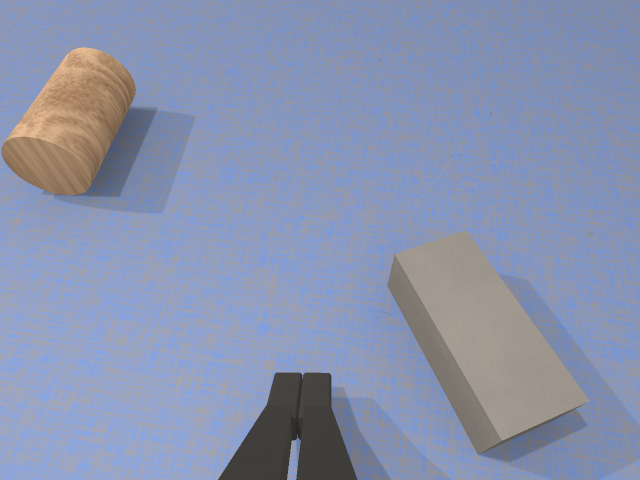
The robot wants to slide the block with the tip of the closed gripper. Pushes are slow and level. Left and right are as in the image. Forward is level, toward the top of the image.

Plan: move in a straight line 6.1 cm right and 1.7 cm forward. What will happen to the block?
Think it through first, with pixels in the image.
The push goes from (302, 383) to (456, 339).
In the image, it goes mostly right.
The center of mass is at (471, 333).
The push's line passes through the center of mass.
Pushing right, through the center of mass, slides it with almost no turn.
Answer: It slides along with almost no turn.
